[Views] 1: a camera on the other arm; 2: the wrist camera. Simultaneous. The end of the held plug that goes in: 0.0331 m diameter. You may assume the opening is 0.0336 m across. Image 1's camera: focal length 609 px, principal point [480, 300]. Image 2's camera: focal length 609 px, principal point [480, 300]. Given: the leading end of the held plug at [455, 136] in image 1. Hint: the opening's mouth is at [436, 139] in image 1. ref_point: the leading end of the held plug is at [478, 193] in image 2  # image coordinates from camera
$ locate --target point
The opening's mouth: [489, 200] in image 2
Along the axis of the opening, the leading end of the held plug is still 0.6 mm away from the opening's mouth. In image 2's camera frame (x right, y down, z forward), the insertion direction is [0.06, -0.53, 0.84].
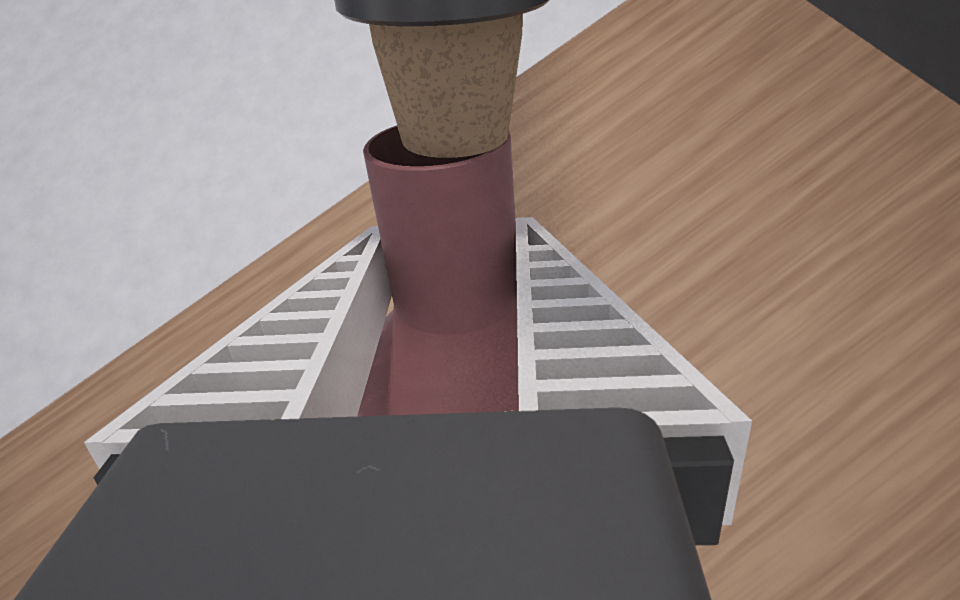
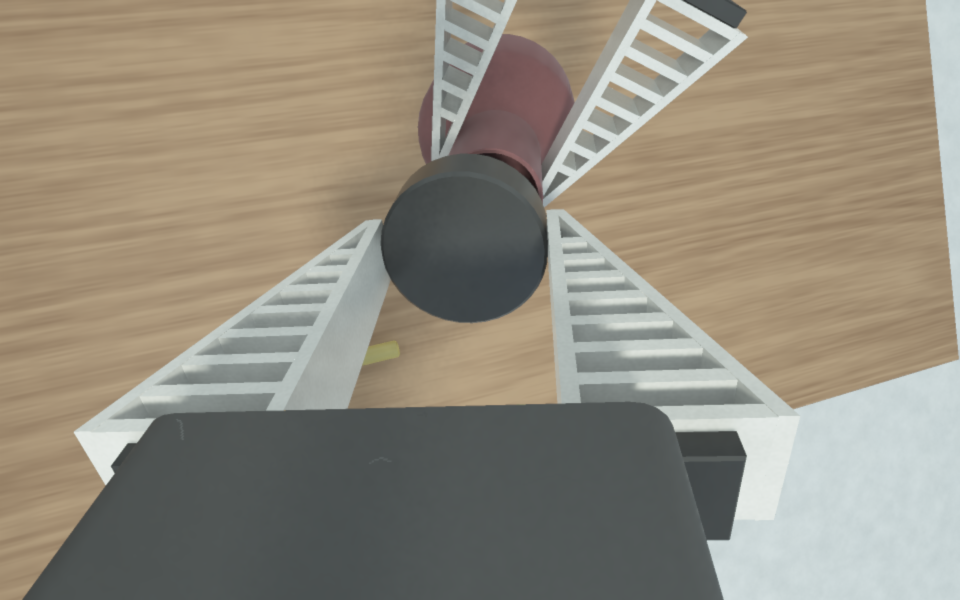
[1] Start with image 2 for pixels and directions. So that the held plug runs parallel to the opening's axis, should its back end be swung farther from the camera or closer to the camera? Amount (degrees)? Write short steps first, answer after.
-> Leading end at [478, 193]
30 mm back along its center line: [469, 229]
If it were straight, that would be at [471, 232]
The difference has a component of 2.3 px closer to the camera
At about 3.04 px/mm, that's 2.3 / 3.04 = 0.8 mm
Its back end leans asin(0.8 / 30) = 2° that way, so its leading end points farther from the camera
So: Farther, 2°
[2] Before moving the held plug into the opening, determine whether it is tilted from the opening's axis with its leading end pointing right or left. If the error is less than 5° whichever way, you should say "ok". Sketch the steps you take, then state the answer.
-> Leading end at [478, 193]
30 mm back along its center line: [469, 229]
If it were straight, that would be at [471, 232]
The difference has a component of 3.0 px left
At about 3.37 px/mm, that's 3.0 / 3.37 = 0.9 mm
Its back end leans asin(0.9 / 30) = 2° that way, so its leading end points right
So: ok
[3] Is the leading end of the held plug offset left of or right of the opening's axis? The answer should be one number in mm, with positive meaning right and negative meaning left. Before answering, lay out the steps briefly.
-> Leading end at [478, 193], opening at [489, 200]
Gap along the axis ≈ 0.6 mm
Pushed straight in, it lands at [478, 192]
Its miss has a component of 12.5 px left
Scale that way ≈ 2.93 px/mm
Offset = 12.5 / 2.93 = 4.3 mm
So: -4.3
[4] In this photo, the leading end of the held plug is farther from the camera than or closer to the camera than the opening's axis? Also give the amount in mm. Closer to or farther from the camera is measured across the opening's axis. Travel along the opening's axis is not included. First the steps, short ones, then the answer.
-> Image 2: leading end at [478, 193], opening at [489, 200]
Image 1: leading end at [455, 136], opening at [436, 139]
Let g be the gap along the axis, d the offset away from image 2's camera, and s the offset to the right in image 2
s ≈ -4.3 mm
In image 2 it looks -1.9 mm out along the axis: 0.39 g + 0.92 d + 0.02 s = -1.9
In image 1 it looks 0.1 mm out along the axis: 0.94 g + 0.33 d - 0.05 s = 0.1
Solving: g = 0.7 mm, d = -2.3 mm
So: Closer, 2.3 mm
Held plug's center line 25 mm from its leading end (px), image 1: [446, 26]
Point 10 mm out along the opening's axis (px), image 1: [431, 98]
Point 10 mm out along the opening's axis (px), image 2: [488, 212]
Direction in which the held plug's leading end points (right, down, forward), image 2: [0.09, -0.51, 0.86]
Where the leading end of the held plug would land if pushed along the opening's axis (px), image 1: [455, 139]
